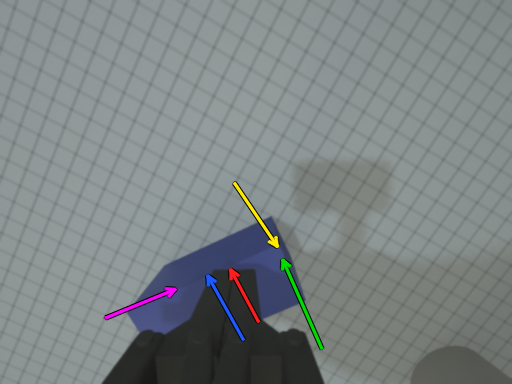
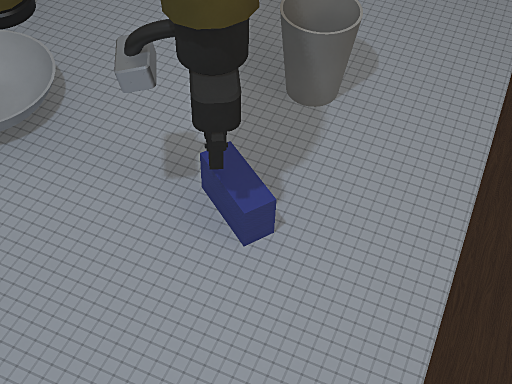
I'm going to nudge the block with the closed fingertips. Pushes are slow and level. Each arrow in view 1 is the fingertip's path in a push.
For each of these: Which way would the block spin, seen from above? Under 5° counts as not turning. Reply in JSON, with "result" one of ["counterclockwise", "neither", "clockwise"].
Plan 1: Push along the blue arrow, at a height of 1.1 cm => {"result": "clockwise"}
